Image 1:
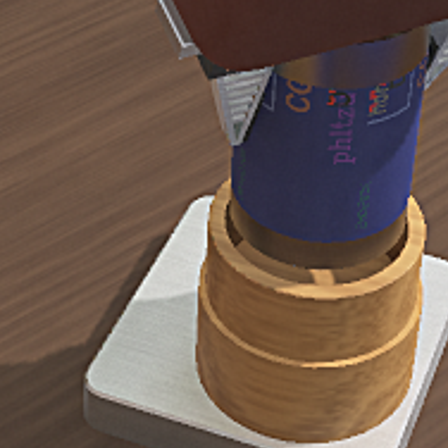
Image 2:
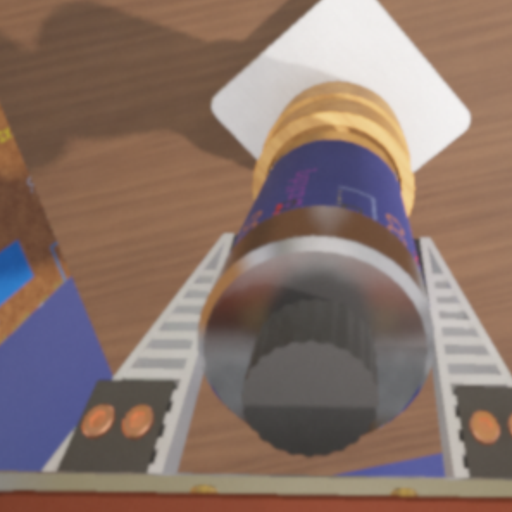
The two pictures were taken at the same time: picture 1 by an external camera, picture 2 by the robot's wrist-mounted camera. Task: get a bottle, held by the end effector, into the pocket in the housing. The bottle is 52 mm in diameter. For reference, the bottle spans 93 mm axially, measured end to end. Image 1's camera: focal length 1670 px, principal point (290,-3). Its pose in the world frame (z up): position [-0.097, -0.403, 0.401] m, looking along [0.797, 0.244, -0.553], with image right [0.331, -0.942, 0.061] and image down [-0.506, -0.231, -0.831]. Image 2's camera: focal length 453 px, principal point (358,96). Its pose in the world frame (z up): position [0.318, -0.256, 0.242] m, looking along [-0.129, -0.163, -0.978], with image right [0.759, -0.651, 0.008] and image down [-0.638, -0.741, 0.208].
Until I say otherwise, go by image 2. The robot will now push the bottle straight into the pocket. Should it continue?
Yes. It's lined up and straight, so slide it straight in.
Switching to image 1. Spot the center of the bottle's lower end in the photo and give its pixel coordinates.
(317,213)
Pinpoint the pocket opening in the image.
(317,221)
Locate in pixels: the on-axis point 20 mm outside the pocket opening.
(321,168)
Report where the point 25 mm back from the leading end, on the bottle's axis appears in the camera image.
(323,147)
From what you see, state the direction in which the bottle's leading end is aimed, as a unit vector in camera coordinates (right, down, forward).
[-0.06, 0.83, 0.55]
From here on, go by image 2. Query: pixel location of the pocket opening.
(333,190)
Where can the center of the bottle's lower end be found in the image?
(333,193)
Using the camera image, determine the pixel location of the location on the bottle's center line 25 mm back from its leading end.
(329,224)
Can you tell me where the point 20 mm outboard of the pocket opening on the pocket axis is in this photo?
(330,214)
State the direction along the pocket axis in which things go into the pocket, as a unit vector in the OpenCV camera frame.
[-0.01, -0.21, 0.98]
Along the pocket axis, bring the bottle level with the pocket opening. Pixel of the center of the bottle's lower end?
(333,190)
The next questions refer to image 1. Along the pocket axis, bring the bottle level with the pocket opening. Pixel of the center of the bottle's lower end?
(317,221)
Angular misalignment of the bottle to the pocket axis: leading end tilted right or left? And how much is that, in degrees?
0°
